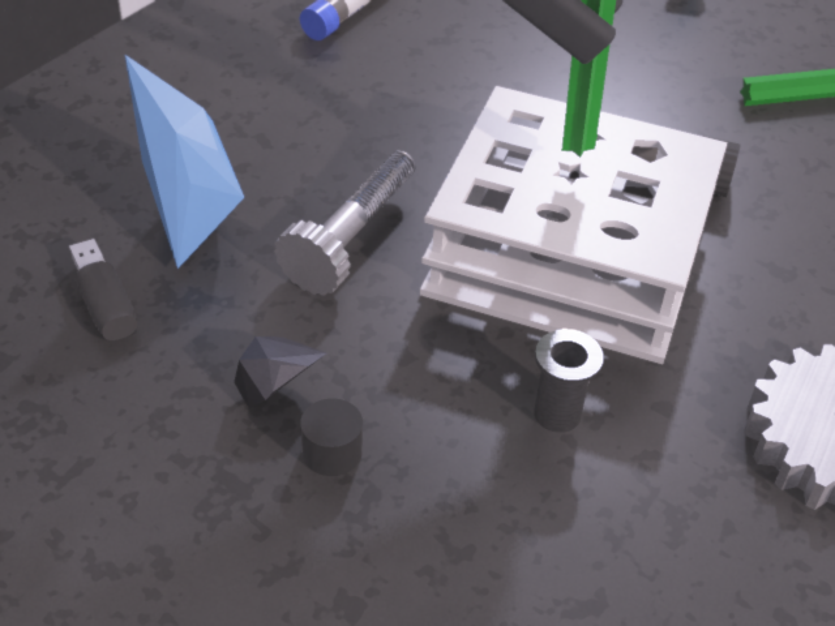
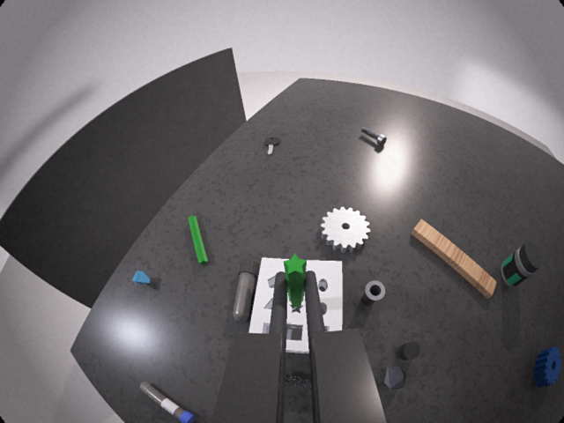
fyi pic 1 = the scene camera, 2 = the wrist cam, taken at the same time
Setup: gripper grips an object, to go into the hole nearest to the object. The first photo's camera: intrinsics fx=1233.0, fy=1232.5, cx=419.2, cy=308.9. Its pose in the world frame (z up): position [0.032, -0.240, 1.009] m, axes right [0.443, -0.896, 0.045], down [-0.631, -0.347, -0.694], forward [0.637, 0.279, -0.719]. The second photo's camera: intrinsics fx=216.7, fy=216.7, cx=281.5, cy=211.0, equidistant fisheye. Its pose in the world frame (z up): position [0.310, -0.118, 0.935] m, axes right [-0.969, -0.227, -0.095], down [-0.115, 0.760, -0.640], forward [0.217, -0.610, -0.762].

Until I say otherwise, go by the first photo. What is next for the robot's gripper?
Swing the object's top 2 degrees right, pivoting on its tip. Twist it 6 degrees clockwise, as seen from its top. Shift the object 0.7 mm left. Then push it straight in.
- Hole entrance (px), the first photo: (570, 172)
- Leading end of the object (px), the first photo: (577, 146)
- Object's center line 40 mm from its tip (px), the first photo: (591, 36)
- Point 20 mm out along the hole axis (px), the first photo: (579, 120)
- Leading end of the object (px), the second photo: (296, 303)
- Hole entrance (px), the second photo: (296, 307)
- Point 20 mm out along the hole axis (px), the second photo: (295, 300)
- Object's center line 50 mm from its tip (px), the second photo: (295, 281)
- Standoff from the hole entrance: 10.6 mm
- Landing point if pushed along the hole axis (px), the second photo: (296, 306)
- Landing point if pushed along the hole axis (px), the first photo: (572, 173)
